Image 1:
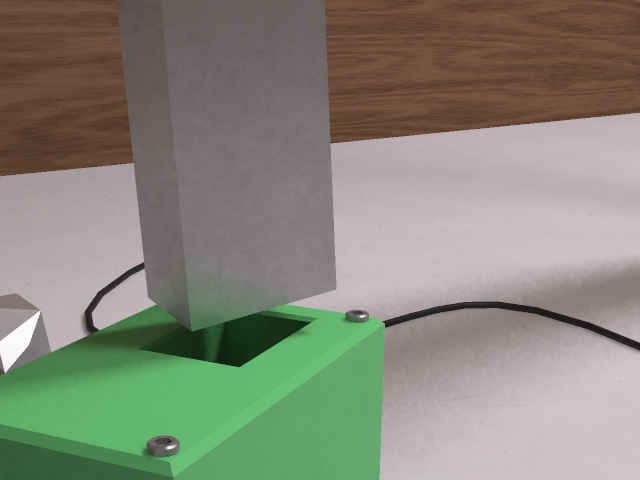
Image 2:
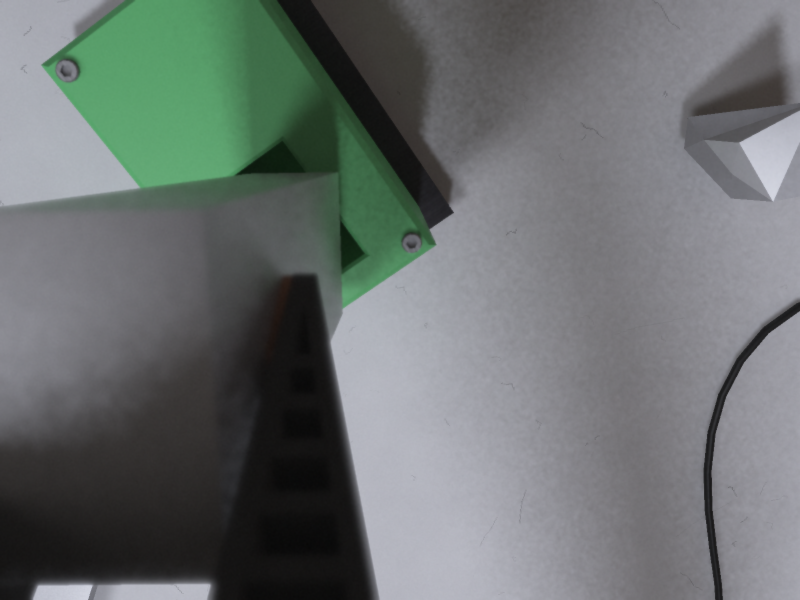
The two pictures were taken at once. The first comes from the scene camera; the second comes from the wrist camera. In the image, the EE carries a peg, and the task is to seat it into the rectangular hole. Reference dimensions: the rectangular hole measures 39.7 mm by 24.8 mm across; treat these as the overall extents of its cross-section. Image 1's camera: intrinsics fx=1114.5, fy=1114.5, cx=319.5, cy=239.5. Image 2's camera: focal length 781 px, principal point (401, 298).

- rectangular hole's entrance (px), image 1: (231, 332)
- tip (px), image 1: (242, 293)
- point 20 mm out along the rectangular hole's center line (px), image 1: (232, 252)
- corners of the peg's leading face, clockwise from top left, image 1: (147, 297), (286, 260), (336, 289), (191, 331)
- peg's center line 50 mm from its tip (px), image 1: (227, 92)
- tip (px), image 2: (296, 244)
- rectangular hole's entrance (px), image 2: (289, 223)
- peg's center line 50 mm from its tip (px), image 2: (262, 271)
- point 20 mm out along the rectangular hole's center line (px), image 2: (284, 240)
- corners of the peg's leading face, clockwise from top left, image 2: (249, 173), (338, 172), (342, 313), (256, 314)
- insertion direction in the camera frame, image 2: [-0.07, -0.30, 0.95]
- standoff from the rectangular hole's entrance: 8.8 mm
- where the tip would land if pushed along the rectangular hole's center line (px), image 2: (298, 237)
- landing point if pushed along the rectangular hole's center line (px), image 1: (242, 327)
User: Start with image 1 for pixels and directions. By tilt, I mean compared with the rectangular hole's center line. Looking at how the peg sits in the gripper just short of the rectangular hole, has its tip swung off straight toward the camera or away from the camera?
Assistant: Its tip has swung 7° away from the camera.
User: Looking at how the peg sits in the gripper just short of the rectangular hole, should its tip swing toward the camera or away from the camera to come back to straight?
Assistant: Its tip should swing 7° toward the camera.
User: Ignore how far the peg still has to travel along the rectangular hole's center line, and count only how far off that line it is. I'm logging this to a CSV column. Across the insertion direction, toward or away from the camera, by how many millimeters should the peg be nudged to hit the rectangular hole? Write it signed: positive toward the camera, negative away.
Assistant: 3.9
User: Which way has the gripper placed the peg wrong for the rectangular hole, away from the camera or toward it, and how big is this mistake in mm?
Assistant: Away from the camera, 3.9 mm.
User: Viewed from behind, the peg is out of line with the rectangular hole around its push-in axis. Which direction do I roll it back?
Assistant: Counterclockwise
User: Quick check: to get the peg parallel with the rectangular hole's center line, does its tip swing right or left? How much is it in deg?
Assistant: left, 4°
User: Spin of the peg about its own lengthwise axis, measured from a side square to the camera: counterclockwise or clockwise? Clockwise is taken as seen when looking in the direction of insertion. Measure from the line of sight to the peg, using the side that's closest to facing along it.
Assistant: counterclockwise
